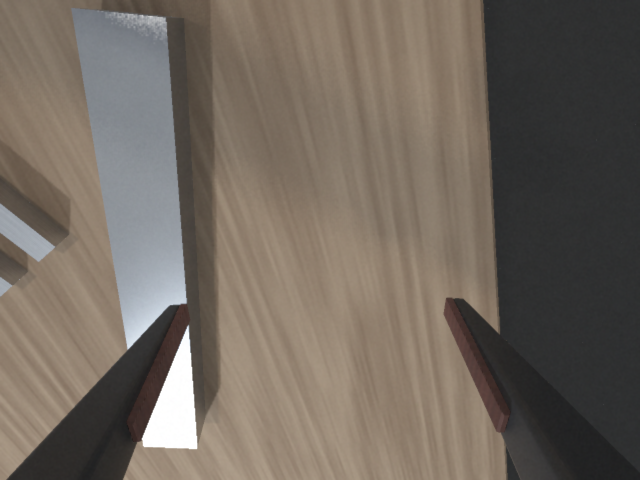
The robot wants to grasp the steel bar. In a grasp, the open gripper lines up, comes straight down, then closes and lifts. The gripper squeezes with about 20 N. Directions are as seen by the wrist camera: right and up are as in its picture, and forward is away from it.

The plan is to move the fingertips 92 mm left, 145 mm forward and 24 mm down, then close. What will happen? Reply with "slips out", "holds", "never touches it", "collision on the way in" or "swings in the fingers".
swings in the fingers
